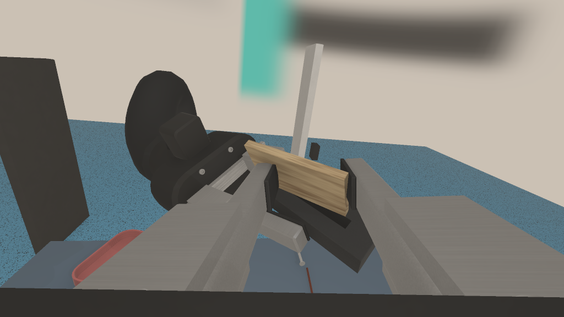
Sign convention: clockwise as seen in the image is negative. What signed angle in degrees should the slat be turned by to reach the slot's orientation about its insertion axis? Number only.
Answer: -10

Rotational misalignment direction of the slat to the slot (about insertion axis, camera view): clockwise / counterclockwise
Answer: counterclockwise

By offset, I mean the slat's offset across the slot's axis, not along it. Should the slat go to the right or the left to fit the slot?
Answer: It should go to the right.

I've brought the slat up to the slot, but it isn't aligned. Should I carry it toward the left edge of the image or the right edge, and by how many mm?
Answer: The right edge, 2.7 mm

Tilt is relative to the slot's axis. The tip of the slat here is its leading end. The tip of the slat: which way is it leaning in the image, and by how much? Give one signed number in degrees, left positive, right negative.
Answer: -6°

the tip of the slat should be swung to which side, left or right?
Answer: left

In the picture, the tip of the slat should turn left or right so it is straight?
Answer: left

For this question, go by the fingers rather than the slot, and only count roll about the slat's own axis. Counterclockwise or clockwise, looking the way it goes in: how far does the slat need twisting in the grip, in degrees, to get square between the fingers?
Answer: counterclockwise, 30 degrees

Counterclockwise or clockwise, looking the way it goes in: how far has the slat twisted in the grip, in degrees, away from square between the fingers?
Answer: clockwise, 30 degrees

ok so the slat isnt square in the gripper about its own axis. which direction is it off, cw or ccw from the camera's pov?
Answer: cw

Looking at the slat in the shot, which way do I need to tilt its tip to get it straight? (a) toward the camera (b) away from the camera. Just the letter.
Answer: a

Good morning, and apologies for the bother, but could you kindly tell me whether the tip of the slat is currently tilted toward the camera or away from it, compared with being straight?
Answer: Away

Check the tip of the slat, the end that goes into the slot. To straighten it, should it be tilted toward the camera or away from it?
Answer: Toward the camera
